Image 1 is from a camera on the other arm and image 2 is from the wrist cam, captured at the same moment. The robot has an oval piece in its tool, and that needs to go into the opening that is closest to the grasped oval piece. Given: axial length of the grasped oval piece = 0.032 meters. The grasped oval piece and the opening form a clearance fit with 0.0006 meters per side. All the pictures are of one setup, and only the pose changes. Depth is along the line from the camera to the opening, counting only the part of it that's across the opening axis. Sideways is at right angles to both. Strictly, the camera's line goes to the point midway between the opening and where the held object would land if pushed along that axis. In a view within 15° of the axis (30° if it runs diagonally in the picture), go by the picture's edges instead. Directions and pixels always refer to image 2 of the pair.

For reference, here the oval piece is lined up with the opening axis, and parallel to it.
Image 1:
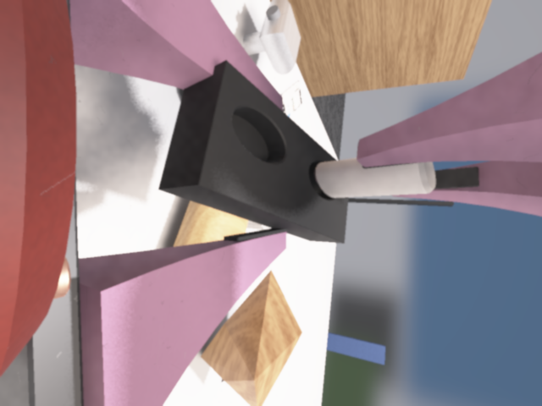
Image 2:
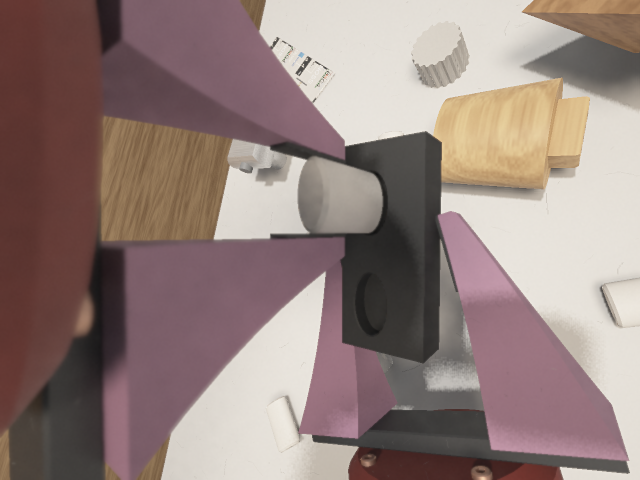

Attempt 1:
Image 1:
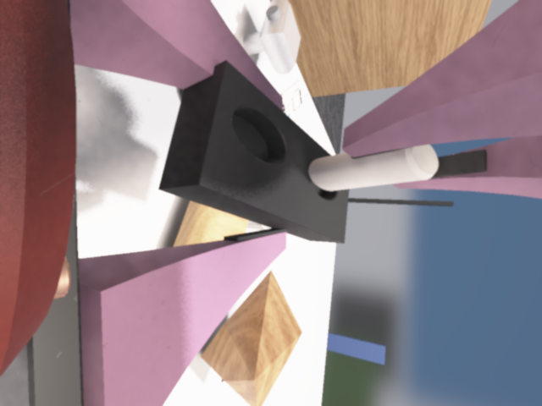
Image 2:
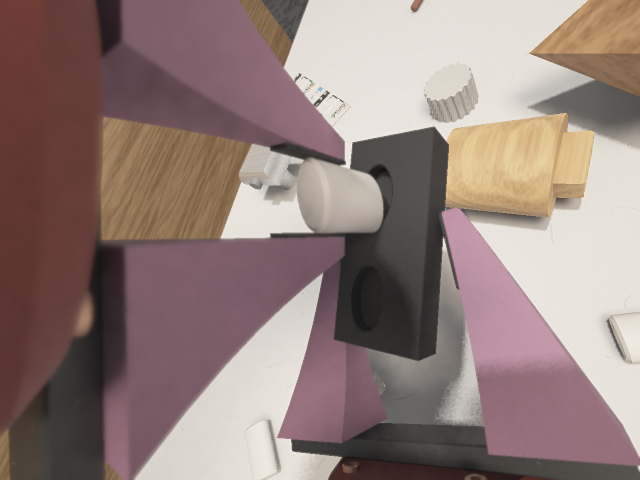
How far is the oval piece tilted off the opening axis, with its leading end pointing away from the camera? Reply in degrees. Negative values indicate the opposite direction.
5
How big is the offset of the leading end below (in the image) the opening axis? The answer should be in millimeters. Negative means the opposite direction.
3.1
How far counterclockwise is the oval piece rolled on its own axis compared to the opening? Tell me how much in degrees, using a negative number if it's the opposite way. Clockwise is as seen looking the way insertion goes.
12
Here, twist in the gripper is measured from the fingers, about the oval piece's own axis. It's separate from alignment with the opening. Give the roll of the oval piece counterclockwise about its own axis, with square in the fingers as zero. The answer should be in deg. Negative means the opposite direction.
12
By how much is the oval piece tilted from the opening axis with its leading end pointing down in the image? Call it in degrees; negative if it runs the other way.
-8
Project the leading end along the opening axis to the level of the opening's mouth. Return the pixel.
(371, 204)
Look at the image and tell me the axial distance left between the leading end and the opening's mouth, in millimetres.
1.6

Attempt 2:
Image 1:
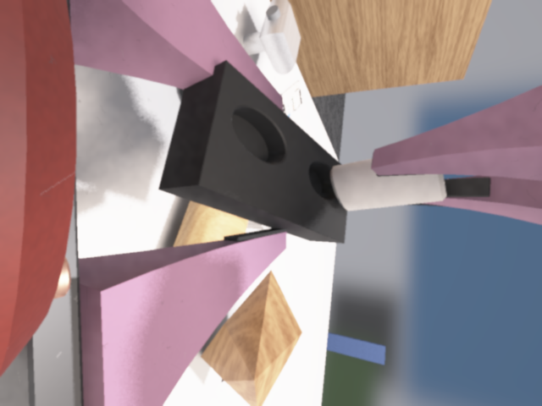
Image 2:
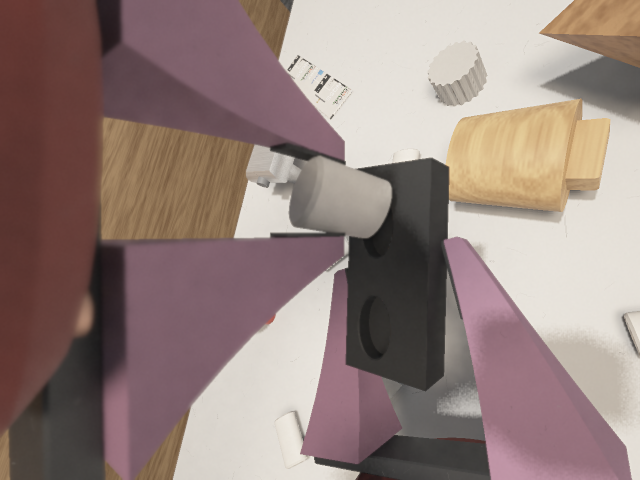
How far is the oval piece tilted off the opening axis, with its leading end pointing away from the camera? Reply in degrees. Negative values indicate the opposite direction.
-7
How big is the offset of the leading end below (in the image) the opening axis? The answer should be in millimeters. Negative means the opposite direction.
-5.4
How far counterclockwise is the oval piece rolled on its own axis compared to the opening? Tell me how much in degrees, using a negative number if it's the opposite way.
-25
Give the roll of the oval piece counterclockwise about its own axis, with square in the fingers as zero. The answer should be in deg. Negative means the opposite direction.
-25
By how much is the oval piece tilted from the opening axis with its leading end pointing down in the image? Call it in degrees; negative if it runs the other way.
3
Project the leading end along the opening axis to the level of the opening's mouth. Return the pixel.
(381, 211)
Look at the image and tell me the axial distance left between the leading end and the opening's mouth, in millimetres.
3.2

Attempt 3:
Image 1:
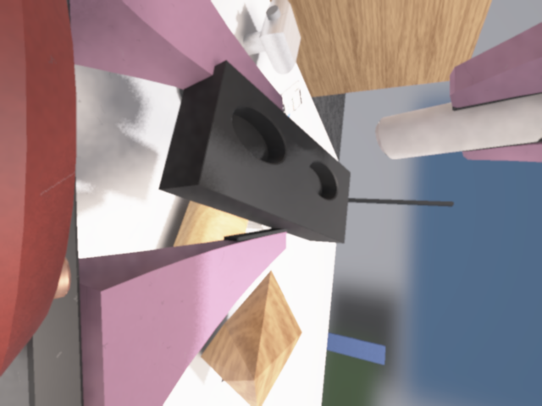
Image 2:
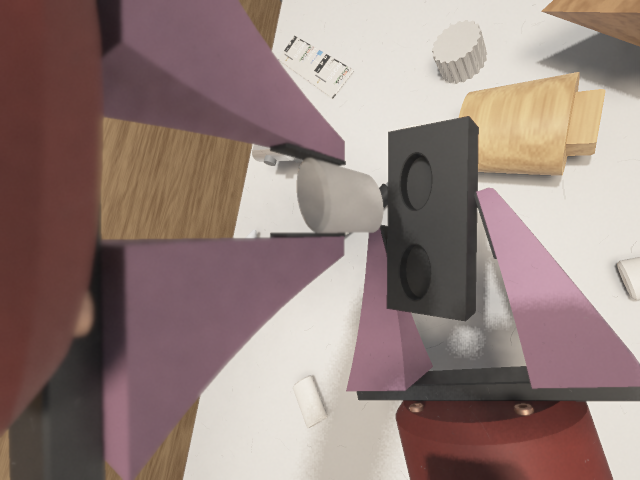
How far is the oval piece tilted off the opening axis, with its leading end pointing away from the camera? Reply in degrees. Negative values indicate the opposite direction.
0
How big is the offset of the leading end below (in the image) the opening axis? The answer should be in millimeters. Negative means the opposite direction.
11.0
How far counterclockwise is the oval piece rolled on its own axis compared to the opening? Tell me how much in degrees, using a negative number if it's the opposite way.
13
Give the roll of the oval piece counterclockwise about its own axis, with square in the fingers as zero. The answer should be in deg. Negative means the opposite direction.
13
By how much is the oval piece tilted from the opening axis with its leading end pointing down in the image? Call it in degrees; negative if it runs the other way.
0
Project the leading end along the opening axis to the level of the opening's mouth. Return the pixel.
(397, 207)
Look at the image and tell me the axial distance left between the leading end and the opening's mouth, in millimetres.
23.2
